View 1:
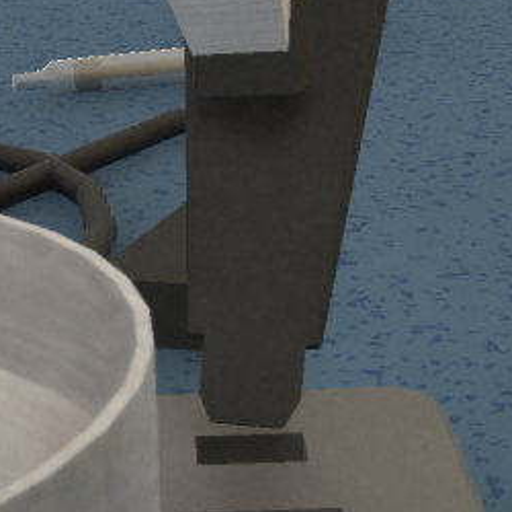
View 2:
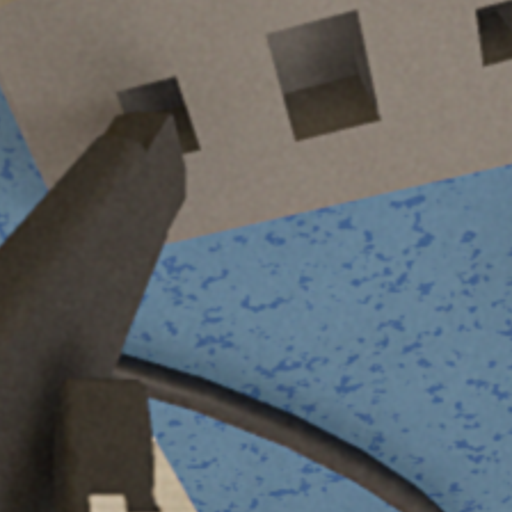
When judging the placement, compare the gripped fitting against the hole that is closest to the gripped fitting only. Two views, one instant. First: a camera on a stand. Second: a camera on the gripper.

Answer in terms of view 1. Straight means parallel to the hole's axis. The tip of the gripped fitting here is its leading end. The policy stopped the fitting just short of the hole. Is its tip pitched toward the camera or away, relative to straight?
Its tip is pitched toward the camera.
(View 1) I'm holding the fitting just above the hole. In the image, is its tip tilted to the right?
No
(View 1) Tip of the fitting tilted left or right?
Left
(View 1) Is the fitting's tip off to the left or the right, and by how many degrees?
The left, 6.1°
